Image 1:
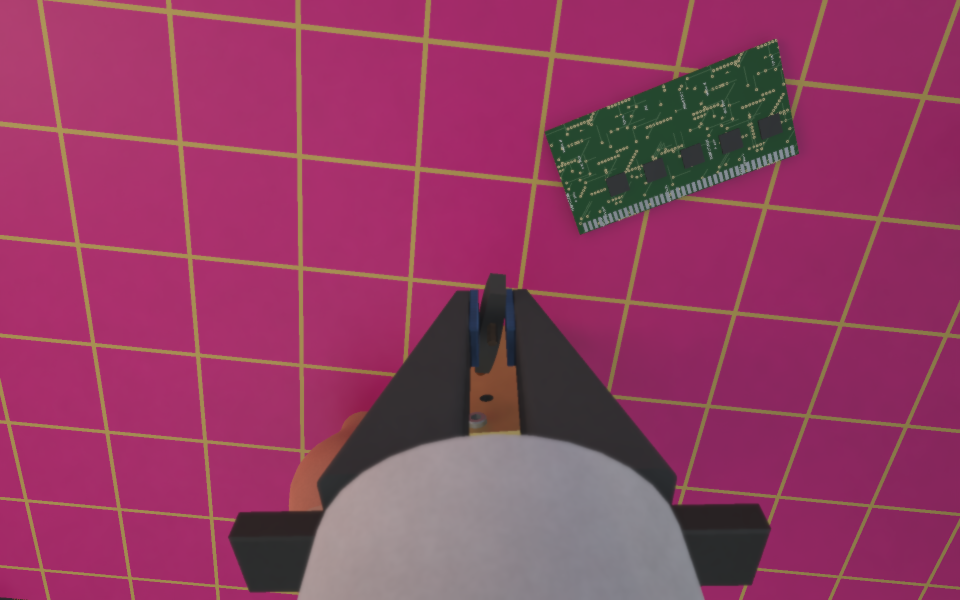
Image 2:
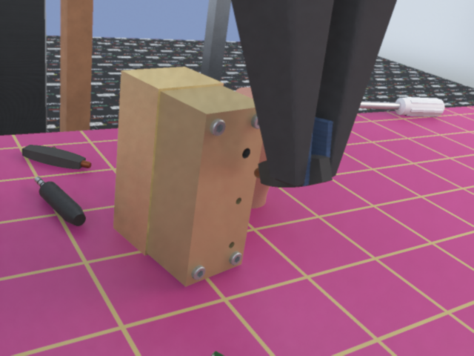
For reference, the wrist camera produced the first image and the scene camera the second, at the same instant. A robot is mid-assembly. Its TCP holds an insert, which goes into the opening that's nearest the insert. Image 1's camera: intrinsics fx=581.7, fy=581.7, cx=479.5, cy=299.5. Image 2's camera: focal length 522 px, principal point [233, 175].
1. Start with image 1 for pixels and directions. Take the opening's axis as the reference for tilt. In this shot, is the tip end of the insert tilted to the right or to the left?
It's tilted to the left.
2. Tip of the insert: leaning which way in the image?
Left
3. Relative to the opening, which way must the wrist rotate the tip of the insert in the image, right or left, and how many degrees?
Right, 9.7 degrees
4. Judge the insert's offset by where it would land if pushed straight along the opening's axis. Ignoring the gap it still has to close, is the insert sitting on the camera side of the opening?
No
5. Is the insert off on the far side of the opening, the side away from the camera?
Yes
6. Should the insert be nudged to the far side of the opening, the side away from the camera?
No
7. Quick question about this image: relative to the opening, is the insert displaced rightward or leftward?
It's displaced leftward.
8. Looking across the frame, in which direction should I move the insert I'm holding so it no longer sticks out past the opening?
To the right.
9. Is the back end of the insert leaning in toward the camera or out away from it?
toward
